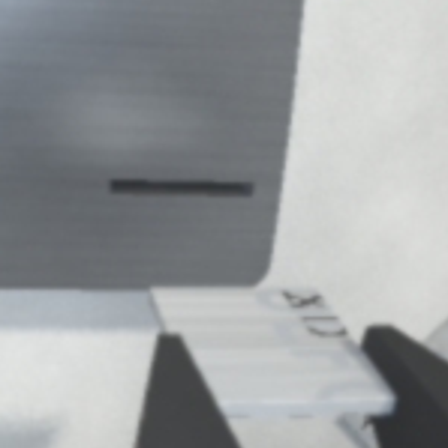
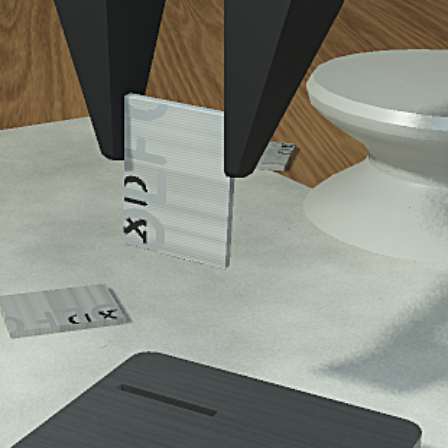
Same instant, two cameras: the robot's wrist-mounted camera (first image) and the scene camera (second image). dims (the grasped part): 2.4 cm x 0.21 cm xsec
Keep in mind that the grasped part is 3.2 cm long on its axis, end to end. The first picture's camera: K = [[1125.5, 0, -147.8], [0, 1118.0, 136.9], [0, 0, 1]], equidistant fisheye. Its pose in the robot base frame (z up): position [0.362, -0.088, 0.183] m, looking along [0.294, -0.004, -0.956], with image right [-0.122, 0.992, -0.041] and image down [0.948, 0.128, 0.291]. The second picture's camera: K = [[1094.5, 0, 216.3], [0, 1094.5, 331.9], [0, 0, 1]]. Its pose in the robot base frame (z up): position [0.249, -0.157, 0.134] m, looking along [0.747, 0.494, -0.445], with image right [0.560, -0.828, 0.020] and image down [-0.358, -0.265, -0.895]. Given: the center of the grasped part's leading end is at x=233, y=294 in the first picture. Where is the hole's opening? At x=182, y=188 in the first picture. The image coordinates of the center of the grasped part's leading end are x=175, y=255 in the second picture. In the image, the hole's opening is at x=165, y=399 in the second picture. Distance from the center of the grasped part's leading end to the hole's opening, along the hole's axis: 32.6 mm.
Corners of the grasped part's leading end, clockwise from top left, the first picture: x=149, y=287, x=315, y=287, x=313, y=301, x=148, y=301
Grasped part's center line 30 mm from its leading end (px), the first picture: x=292, y=400
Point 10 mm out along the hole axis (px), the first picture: x=197, y=209
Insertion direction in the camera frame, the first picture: [0.04, -0.29, 0.96]
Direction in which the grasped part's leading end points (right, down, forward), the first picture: [0.08, -0.28, 0.96]
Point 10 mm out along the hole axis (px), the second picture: x=165, y=359
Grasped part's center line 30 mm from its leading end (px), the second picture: x=180, y=114
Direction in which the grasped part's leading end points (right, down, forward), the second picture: [-0.05, 0.88, 0.47]
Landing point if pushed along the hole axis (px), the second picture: x=175, y=391
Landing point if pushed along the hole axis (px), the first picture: x=180, y=211

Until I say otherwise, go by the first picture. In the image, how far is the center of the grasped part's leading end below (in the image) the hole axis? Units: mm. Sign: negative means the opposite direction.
4.0

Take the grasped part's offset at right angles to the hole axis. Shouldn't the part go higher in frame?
Yes

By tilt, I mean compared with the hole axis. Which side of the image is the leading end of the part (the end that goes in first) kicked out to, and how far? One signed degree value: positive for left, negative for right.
-2.1°

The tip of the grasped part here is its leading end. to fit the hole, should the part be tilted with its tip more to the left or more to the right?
left

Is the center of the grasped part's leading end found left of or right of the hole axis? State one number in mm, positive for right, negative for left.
-0.1
